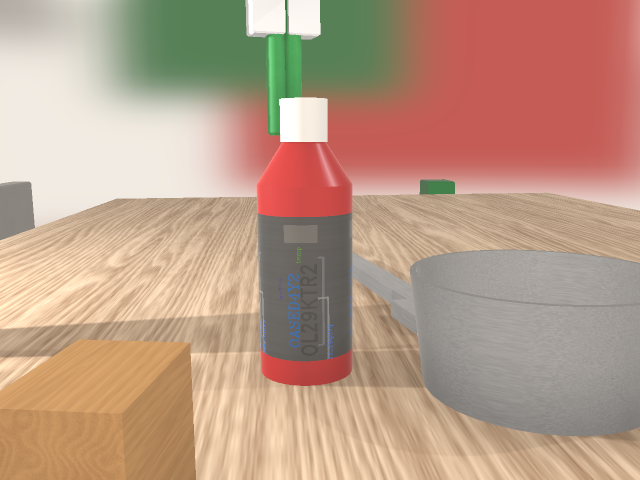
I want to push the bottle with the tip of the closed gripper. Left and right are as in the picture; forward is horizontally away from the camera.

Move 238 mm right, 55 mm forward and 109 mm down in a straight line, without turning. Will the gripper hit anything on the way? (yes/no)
no
